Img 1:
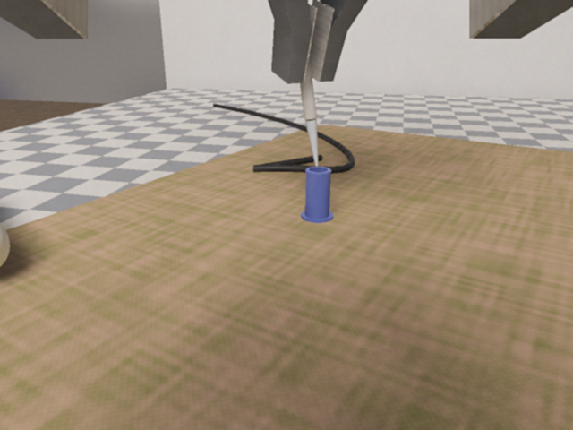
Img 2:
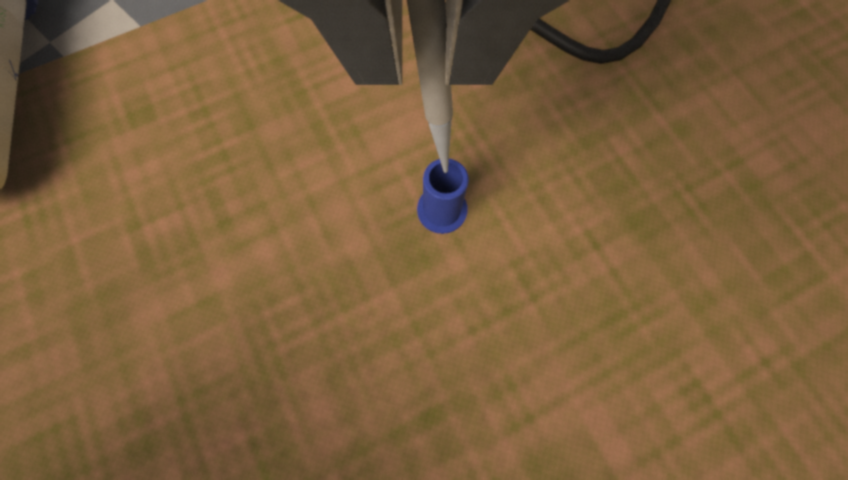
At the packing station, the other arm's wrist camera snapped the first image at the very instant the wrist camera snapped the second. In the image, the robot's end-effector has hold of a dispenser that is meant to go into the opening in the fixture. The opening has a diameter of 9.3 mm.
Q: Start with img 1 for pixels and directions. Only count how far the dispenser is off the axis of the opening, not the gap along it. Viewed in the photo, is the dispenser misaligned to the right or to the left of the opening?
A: Left

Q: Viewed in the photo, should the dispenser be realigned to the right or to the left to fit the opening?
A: Right

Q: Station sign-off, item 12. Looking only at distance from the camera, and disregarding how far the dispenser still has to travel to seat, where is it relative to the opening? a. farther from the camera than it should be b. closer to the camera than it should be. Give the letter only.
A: a

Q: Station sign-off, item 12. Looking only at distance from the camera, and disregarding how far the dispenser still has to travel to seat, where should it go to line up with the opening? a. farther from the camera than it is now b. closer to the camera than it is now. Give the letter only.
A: b

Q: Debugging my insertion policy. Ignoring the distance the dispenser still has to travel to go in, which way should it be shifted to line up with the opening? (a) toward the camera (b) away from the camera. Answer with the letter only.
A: a

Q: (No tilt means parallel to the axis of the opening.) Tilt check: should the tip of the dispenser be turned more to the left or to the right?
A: left

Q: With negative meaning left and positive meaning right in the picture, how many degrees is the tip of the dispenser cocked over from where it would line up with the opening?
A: 9°
